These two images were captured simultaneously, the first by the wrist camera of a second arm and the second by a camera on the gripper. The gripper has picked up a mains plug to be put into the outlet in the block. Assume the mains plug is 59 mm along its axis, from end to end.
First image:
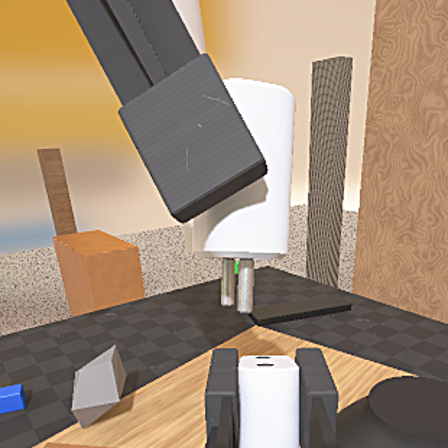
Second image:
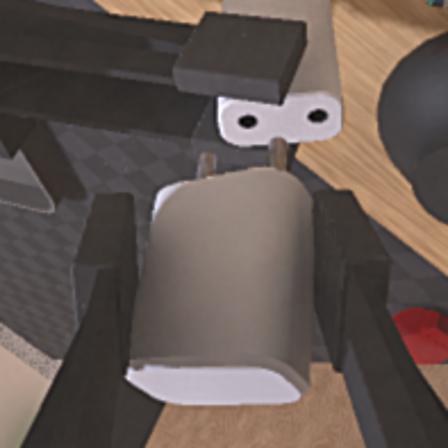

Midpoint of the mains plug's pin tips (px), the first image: (235, 308)

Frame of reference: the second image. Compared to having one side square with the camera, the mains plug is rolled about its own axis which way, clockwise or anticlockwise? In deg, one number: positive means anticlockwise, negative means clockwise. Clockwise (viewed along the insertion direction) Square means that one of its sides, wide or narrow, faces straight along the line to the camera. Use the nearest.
29

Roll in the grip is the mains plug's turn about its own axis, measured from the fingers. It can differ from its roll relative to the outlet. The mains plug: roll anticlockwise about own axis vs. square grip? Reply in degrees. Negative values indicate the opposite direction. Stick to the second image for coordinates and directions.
28

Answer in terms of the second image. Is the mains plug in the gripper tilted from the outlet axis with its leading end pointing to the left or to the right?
Right
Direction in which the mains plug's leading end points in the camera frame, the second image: [0.13, -0.80, 0.58]
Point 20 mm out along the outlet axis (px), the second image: (285, 175)
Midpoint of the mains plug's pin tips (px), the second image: (242, 148)

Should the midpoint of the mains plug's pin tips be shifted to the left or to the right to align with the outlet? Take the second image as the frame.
Right

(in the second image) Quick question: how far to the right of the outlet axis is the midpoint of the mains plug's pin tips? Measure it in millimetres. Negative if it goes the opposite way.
-10
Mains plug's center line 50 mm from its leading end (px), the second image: (218, 341)
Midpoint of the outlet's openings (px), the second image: (282, 119)

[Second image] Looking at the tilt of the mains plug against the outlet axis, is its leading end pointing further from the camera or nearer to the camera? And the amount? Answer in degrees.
Nearer, 3°
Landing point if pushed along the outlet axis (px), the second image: (243, 97)

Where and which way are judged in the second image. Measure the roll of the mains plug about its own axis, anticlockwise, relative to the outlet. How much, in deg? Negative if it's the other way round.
18

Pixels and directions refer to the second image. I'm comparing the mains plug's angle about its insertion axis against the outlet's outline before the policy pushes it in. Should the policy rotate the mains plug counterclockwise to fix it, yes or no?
No.

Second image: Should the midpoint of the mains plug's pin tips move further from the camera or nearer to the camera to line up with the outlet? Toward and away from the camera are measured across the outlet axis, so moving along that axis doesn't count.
Further

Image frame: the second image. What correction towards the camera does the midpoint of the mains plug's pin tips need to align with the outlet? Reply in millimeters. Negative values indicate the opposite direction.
-9
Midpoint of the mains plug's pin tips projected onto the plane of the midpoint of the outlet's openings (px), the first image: (235, 365)
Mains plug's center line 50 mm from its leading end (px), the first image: (240, 139)
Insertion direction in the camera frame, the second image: [0.04, -0.77, 0.63]
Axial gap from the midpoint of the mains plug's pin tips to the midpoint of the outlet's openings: 18 mm
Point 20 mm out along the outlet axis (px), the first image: (263, 301)
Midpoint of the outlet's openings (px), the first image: (264, 360)

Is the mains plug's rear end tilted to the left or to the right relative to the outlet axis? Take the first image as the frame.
Right

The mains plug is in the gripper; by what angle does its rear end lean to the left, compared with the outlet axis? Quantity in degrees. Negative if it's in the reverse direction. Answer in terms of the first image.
-2

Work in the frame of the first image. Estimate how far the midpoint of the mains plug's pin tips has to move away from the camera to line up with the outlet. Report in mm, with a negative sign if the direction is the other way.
10
